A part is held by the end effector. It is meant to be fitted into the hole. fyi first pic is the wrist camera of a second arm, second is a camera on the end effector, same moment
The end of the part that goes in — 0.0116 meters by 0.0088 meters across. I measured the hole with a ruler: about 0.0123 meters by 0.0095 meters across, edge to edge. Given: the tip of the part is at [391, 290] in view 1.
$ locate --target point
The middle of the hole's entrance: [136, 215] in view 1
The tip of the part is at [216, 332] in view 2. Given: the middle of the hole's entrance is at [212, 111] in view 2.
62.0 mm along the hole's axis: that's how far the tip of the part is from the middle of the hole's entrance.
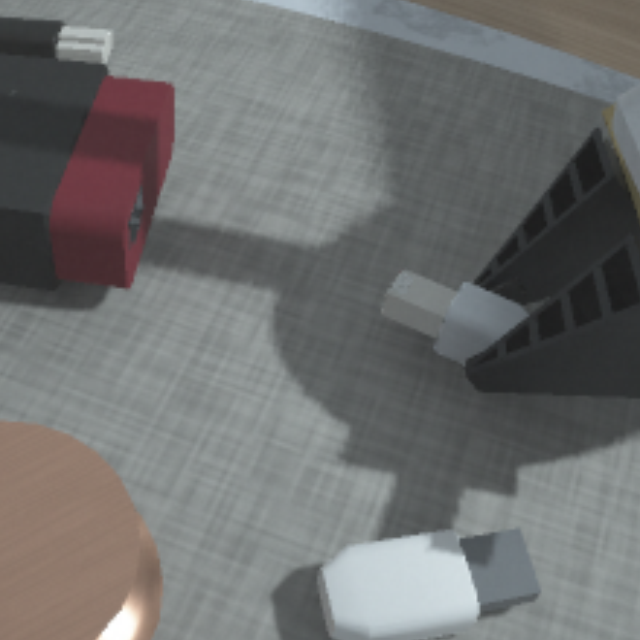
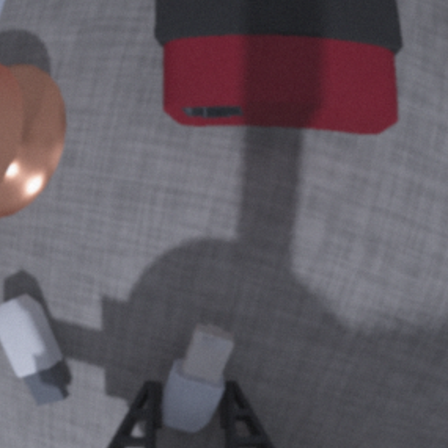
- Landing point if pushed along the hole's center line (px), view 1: [137, 252]
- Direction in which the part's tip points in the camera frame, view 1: [-0.86, -0.40, 0.31]
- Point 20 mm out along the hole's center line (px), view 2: [212, 187]
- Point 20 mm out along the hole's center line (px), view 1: [220, 227]
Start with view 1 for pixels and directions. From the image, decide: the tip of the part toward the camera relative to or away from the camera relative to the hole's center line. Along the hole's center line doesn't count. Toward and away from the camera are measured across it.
Away
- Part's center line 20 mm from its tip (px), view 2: [194, 385]
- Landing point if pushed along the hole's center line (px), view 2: [218, 122]
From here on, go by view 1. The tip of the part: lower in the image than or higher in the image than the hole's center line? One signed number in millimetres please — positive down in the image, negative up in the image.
+8.8
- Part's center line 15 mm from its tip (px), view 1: [448, 315]
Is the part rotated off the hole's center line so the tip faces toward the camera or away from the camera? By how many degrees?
Away, 13 degrees
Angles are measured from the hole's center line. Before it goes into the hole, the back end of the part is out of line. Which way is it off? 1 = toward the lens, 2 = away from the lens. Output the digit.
1
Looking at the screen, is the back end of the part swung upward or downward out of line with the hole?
downward
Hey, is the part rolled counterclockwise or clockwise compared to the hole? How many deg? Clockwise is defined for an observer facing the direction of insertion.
Clockwise, 12 degrees
